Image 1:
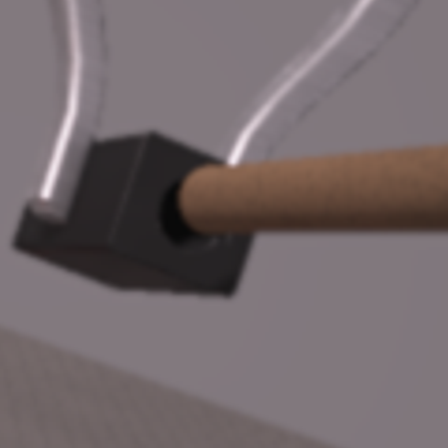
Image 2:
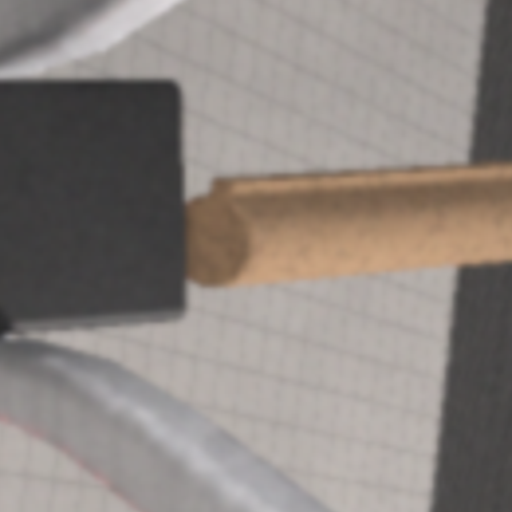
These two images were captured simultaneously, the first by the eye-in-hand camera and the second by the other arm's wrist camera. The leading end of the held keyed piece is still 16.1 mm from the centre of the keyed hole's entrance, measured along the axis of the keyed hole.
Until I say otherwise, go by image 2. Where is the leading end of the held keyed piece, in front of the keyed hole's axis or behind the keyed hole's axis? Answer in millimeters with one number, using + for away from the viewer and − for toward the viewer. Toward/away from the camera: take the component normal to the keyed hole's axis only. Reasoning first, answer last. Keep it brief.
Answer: Image 2: tip at (208, 241), keyed hole at (99, 202)
Image 1: tip at (210, 200), keyed hole at (192, 215)
Let g be the gap along the axis, d the offset away from image 2's camera, and s the offset downward in image 2
s ≈ 4.8 mm
In image 2 it looks 10.6 mm out along the axis: 0.65 g - 0.76 d + 0.01 s = 10.6
In image 1 it looks -2.1 mm across the axis (down is positive): 0.91 d - 0.42 s = -2.1
Solving: g = 16.1 mm, d = -0.1 mm
Final answer: -0.1
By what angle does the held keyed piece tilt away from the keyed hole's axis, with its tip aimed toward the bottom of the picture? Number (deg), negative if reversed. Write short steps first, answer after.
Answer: Tip at (208, 241)
50 mm back along its center line: (490, 219)
If it were straight, that would be at (490, 225)
The difference has a component of 6.7 px toward the top of the picture
At about 8.22 px/mm, that's 6.7 / 8.22 = 0.8 mm
Its back end leans asin(0.8 / 50) = 1° that way, so its tip points toward the bottom of the picture
Final answer: 1
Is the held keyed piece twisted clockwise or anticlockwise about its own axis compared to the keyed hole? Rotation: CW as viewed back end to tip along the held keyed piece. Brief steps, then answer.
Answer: Across its tip, its midline runs from (197, 293) to (219, 188)
Matched to the keyed hole, that would run from (210, 296) to (206, 186)
So it's rolled about 15° anticlockwise
Final answer: Anticlockwise
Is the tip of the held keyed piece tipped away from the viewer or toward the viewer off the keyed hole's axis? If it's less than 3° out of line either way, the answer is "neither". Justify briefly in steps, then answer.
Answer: Tip at (208, 241)
50 mm back along its center line: (490, 219)
If it were straight, that would be at (490, 225)
The difference has a component of 0.2 px toward the viewer
At about 8.61 px/mm, that's 0.2 / 8.61 = 0.0 mm
Its back end leans asin(0.0 / 50) = 0° that way
Final answer: neither
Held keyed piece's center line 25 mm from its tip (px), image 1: (291, 196)
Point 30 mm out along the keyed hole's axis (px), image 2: (289, 194)
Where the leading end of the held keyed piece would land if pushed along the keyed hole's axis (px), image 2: (103, 247)
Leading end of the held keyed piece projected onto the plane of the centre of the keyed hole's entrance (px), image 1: (167, 203)
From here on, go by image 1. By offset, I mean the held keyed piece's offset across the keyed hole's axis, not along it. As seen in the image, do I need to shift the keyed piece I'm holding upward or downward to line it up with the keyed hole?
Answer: downward
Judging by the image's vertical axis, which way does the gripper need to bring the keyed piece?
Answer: Down
